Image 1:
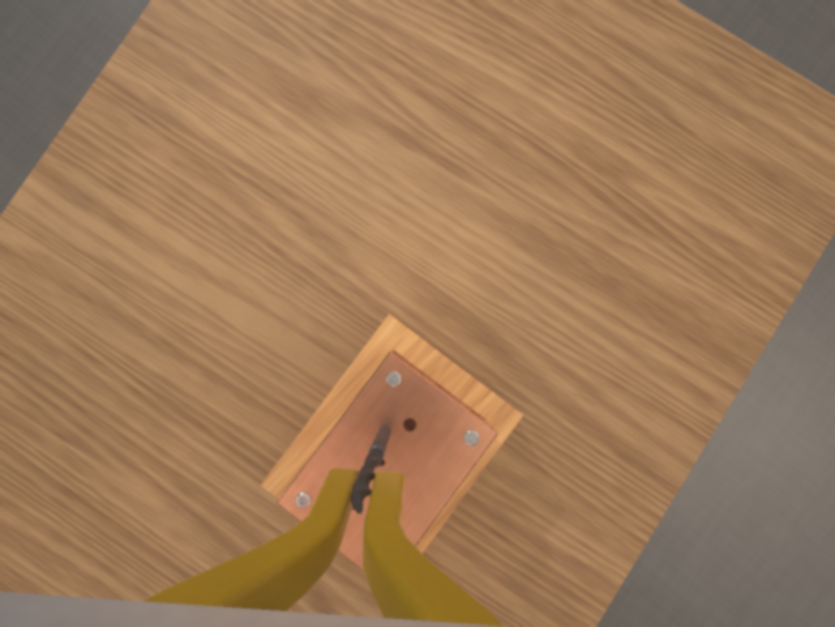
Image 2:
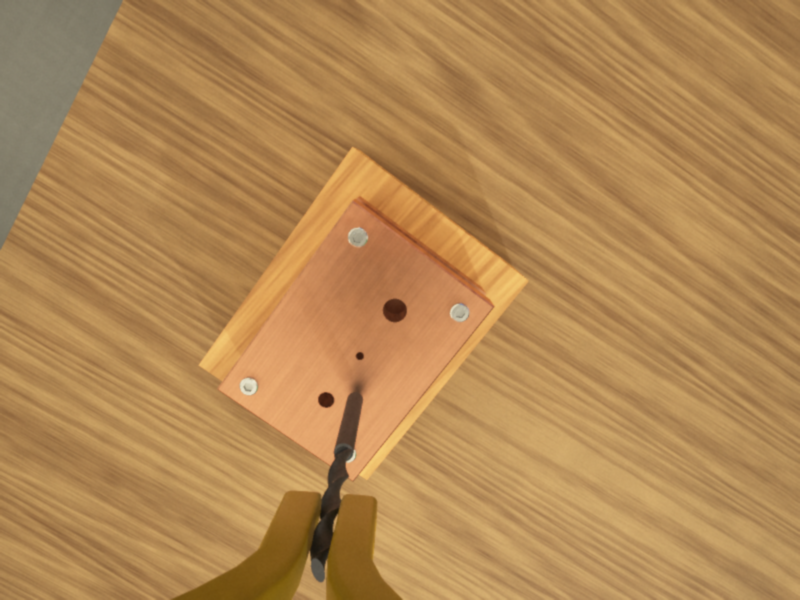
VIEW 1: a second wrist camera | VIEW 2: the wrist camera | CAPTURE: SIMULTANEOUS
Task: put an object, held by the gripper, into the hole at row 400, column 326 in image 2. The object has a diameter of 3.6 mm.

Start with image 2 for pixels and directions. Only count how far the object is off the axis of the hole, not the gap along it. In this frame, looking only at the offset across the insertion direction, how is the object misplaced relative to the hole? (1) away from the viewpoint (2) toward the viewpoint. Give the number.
2
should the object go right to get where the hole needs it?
no
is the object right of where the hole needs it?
yes
